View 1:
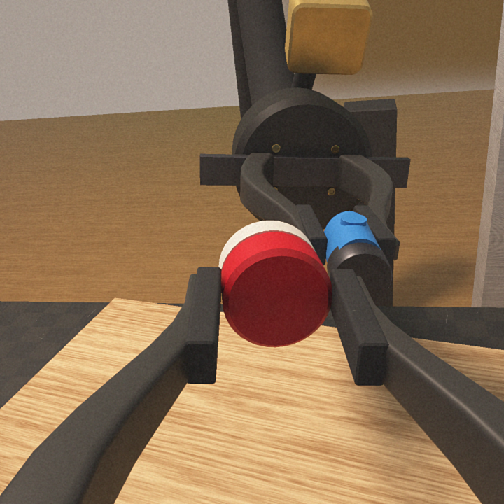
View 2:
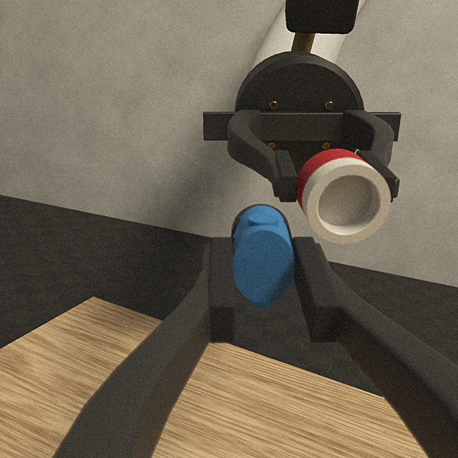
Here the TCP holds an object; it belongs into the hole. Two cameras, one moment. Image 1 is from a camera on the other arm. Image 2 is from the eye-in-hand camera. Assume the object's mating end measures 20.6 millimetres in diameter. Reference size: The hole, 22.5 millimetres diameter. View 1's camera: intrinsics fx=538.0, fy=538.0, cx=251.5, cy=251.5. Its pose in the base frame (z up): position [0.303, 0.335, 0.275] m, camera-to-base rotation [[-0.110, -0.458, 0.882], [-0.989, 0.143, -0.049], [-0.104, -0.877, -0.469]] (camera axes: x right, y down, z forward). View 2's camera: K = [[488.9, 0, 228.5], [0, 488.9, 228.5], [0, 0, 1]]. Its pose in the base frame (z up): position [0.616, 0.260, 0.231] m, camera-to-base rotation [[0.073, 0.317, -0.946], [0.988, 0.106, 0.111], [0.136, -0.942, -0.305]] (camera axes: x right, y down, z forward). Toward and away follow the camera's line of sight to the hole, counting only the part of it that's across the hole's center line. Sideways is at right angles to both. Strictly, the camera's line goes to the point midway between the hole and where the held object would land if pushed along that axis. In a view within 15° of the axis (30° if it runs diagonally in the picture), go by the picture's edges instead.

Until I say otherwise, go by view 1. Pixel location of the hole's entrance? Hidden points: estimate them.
(267, 266)
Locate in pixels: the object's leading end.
(361, 280)
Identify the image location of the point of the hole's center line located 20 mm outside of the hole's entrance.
(260, 243)
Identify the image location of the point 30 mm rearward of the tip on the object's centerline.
(347, 241)
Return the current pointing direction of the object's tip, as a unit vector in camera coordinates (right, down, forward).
[0.01, 0.44, -0.90]
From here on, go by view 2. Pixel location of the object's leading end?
(260, 230)
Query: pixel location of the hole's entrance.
(348, 205)
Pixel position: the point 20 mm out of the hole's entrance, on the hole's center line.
(366, 227)
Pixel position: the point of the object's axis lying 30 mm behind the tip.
(263, 264)
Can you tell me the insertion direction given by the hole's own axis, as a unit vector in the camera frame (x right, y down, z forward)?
[-0.06, -0.39, 0.92]
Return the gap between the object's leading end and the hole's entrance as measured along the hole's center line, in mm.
4.1 mm
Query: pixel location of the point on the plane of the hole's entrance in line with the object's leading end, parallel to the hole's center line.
(259, 226)
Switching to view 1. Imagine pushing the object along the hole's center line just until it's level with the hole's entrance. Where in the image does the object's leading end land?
(365, 285)
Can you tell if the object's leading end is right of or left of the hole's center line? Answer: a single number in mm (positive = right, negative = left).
25.2
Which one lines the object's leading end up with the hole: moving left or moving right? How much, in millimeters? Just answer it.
Left, 25.2 mm
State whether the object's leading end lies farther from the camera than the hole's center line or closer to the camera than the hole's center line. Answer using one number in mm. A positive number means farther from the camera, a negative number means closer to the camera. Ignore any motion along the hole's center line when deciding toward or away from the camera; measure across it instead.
21.7
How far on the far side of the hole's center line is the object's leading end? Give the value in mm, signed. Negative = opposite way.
21.7
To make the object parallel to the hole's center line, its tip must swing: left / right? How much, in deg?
Right, 6 degrees
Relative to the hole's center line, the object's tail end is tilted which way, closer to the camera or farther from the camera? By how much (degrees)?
Closer, 1 degree
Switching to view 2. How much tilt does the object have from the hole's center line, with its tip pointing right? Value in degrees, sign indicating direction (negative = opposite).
3
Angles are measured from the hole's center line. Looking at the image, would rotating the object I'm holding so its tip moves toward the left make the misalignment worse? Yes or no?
No
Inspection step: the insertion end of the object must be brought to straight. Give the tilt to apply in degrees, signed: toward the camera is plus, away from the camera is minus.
6°
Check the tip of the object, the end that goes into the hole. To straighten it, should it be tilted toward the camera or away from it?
Toward the camera
